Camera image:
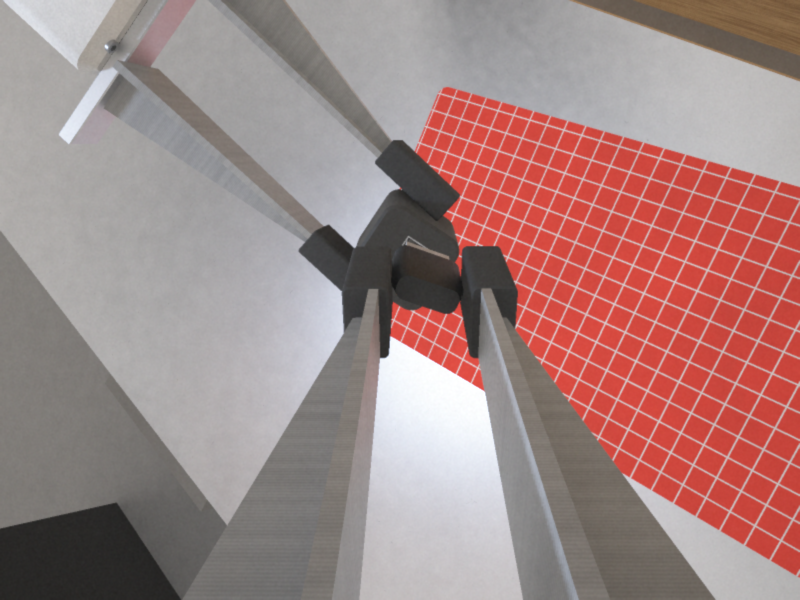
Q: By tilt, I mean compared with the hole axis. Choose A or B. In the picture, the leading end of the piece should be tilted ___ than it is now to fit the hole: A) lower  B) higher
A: A
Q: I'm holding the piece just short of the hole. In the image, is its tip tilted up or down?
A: Up
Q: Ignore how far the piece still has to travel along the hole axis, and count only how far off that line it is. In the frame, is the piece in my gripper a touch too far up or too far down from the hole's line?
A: up
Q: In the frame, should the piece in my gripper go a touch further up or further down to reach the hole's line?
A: down
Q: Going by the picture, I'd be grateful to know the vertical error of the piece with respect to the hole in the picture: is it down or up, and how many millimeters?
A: Up, 5.2 mm
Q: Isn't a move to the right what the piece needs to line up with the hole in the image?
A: No
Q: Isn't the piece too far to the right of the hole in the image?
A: Yes
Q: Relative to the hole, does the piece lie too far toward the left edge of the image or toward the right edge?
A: It lies too far toward the right edge.
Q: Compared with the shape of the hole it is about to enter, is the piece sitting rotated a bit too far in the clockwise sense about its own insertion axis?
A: No
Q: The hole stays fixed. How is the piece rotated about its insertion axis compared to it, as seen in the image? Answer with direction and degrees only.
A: counterclockwise 14 degrees
